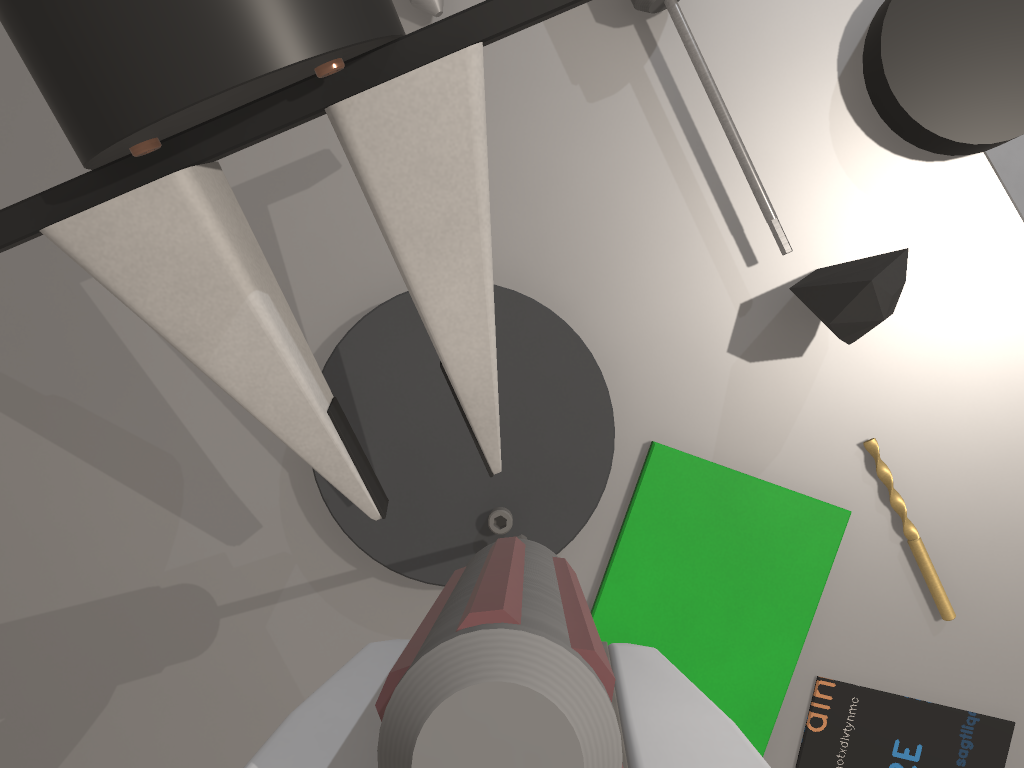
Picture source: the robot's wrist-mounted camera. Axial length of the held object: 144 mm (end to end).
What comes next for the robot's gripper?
Swing the held object's rear end 6° toward the bottom of the picture, pivoting on its tip. Twist it 4° clockwise, as seen from its rear end. Move the held object 5.7 mm to the left and 2.9 mm toward the top of the picture. Then slide it straight in.
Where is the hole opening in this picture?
(500, 522)
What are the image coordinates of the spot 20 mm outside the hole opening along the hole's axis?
(498, 538)
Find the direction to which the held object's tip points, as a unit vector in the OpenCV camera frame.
[0.02, 0.09, 1.00]
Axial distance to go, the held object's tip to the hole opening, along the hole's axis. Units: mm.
Can't tell exactly when looking along the axis: roughly 0 to 16 mm. A look from the side would help.
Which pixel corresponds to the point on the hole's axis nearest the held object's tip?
(499, 528)
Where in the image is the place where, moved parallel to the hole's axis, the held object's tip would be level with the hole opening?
(521, 533)
